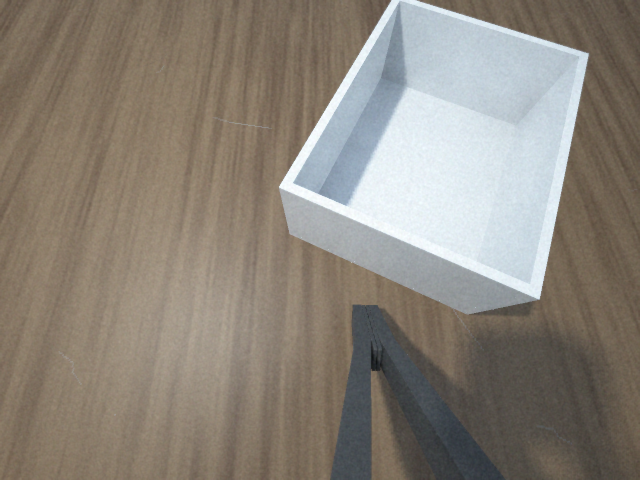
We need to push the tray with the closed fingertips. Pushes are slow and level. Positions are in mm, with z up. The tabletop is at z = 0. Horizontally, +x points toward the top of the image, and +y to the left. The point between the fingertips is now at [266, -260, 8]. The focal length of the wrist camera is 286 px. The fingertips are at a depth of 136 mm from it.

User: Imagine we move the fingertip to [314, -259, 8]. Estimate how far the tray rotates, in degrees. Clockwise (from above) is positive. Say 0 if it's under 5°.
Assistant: 10
